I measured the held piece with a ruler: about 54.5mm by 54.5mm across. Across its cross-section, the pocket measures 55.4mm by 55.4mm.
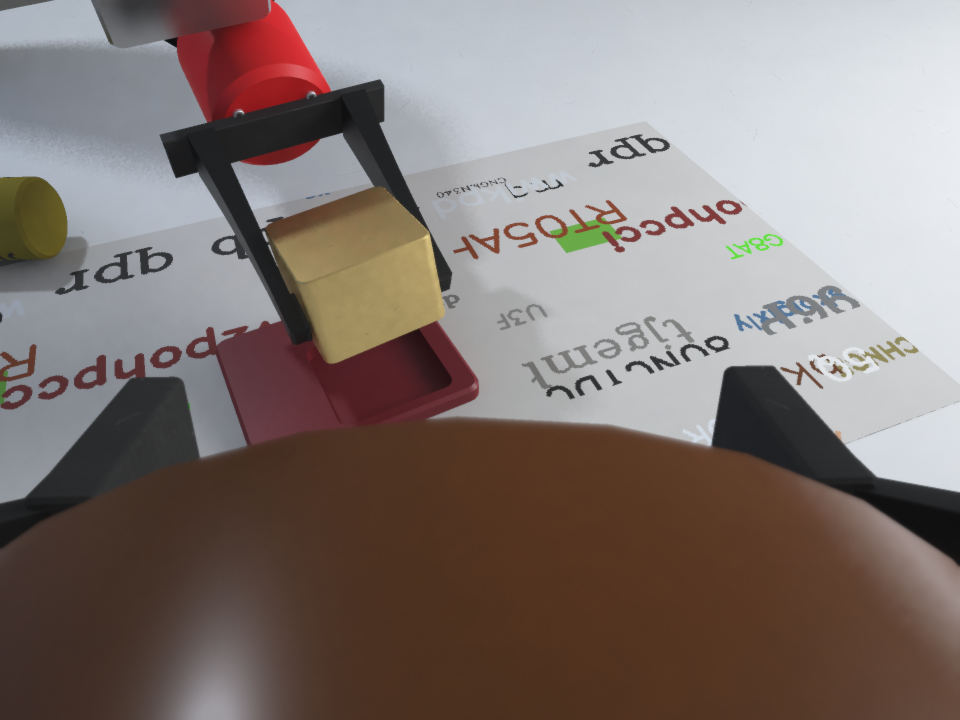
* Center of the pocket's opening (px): [377, 366]
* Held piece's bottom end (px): [366, 309]
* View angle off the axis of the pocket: 45 deg
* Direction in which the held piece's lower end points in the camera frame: [0.12, 0.75, 0.65]
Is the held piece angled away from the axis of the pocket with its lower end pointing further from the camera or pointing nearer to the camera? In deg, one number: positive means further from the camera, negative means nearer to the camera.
-5
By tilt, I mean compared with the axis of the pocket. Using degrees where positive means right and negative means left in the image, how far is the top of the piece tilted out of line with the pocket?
-4°
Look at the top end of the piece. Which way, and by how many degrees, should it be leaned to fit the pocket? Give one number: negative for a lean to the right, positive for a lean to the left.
-4°
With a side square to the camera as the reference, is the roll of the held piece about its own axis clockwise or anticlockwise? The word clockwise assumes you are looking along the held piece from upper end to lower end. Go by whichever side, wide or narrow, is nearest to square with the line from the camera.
Anticlockwise
